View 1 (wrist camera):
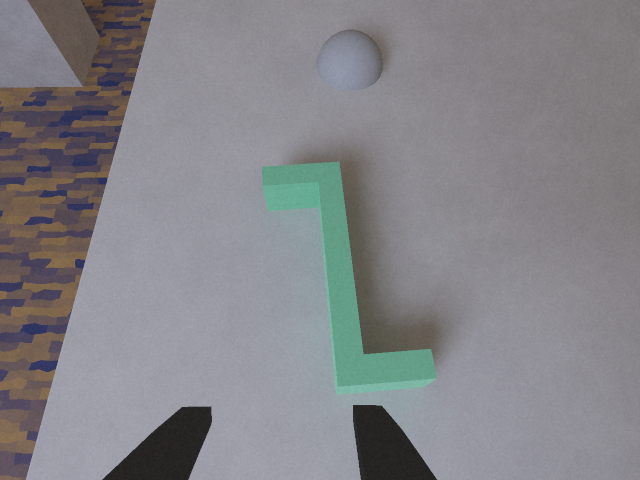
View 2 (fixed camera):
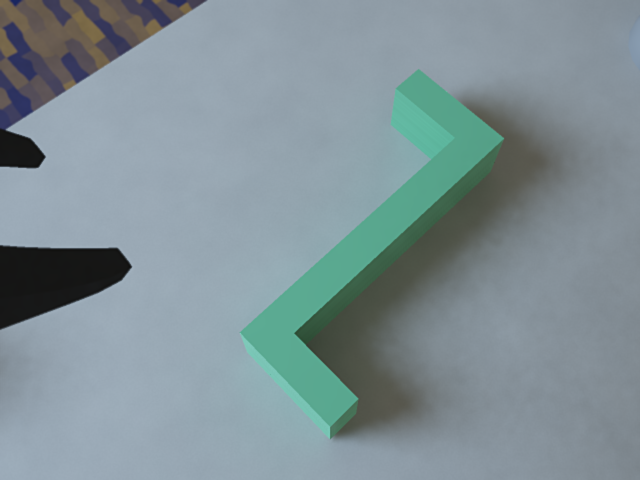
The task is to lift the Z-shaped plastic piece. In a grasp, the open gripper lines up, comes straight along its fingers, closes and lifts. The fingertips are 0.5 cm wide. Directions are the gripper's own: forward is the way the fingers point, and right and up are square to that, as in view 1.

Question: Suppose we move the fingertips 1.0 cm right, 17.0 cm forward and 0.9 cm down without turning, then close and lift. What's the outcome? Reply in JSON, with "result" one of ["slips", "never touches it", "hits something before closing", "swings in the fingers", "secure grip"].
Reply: {"result": "hits something before closing"}

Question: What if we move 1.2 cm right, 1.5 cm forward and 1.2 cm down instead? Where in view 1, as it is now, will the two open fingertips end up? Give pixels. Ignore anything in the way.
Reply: [264, 424] and [387, 423]

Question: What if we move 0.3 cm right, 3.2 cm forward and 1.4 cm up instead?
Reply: [241, 321] and [353, 320]

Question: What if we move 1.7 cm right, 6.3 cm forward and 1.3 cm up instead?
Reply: [291, 299] and [383, 299]
